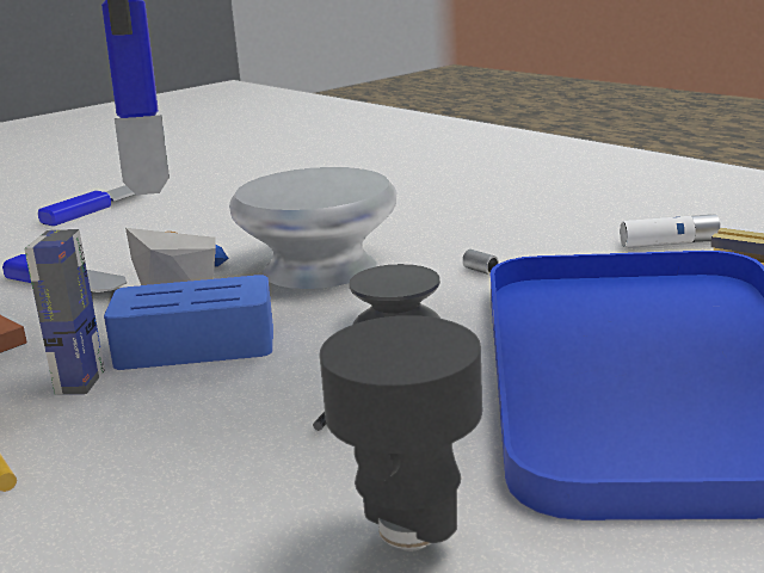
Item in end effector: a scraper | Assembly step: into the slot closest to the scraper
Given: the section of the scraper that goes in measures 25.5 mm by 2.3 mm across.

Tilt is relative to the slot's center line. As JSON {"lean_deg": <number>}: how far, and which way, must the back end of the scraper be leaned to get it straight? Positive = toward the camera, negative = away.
{"lean_deg": 8}
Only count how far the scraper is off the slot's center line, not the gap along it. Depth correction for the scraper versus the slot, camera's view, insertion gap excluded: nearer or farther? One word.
nearer
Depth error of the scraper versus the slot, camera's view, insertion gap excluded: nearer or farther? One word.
farther
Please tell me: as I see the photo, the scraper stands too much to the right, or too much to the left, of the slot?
Too much to the right
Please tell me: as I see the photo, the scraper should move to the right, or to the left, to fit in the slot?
To the left
